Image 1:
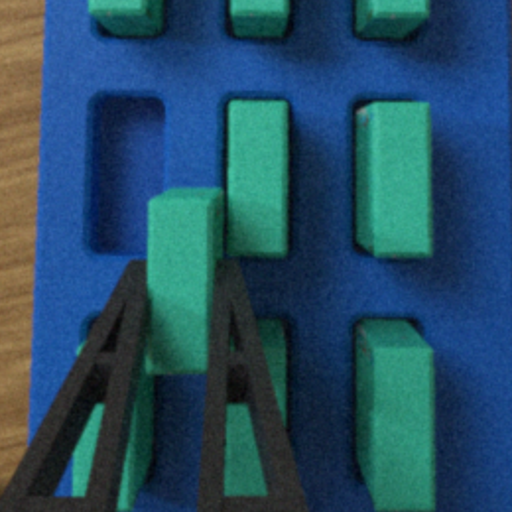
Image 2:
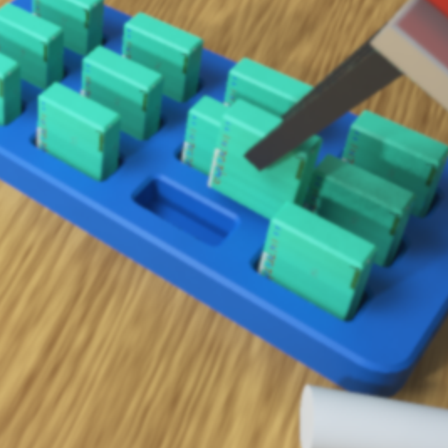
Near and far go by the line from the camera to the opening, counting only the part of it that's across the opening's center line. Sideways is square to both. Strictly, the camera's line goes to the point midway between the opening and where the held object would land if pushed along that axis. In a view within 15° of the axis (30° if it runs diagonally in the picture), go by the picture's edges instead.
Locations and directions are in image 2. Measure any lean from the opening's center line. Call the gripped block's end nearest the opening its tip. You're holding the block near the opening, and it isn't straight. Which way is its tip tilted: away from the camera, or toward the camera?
away

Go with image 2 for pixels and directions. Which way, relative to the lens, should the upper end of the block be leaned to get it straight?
Away from the lens

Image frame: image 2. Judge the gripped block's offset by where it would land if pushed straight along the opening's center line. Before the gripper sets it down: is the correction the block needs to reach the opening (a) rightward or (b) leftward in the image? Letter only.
b

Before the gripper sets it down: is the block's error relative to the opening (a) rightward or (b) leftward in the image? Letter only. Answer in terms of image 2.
a

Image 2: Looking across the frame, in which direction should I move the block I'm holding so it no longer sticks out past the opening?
To the left.
